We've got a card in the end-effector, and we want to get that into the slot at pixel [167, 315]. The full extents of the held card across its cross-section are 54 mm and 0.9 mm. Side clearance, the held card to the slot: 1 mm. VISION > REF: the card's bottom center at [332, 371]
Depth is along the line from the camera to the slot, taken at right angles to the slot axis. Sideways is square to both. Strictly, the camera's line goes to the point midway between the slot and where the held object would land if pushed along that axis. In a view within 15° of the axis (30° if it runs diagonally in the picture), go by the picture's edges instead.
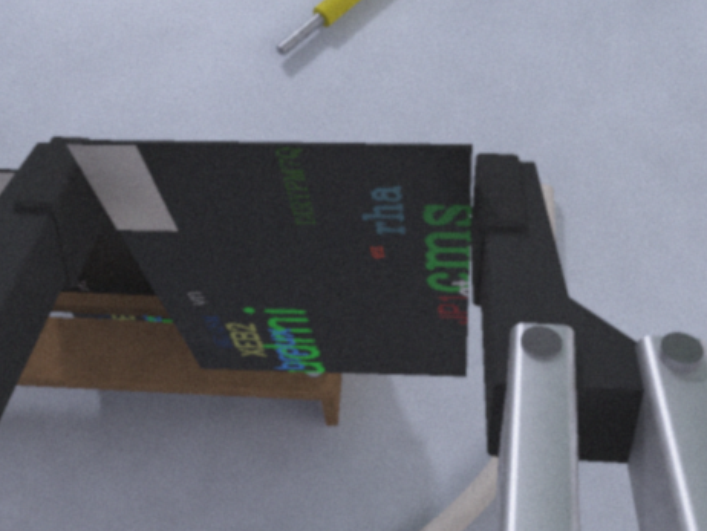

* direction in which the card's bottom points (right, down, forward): [0.06, 0.57, 0.82]
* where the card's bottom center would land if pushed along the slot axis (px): [335, 389]

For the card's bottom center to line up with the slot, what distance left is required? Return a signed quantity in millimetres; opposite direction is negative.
28.7

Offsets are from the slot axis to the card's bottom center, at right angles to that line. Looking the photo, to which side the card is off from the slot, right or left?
Right

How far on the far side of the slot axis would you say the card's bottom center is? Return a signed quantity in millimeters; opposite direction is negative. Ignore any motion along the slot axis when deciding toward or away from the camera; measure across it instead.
-29.6

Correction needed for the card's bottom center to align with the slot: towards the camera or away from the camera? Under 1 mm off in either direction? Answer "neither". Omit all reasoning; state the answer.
away

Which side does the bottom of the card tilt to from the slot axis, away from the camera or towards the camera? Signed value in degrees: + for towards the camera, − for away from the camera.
1
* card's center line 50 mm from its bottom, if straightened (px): [316, 264]
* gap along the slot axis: 11.5 mm
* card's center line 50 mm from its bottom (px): [301, 263]
